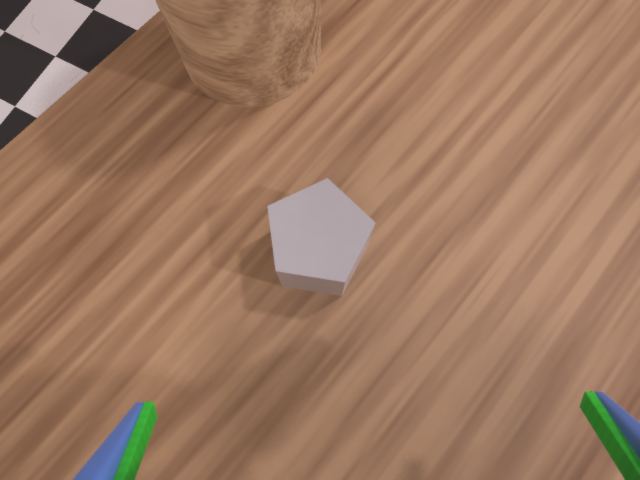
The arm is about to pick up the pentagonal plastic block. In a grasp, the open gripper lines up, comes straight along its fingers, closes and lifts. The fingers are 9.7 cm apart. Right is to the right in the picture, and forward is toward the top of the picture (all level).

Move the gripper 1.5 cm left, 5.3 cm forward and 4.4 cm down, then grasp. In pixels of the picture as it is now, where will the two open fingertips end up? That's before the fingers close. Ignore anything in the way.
(171, 241) and (449, 234)

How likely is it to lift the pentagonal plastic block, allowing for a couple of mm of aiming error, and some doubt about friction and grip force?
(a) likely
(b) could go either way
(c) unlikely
a

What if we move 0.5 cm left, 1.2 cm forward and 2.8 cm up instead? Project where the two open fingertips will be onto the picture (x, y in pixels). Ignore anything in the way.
(80, 343) and (623, 330)
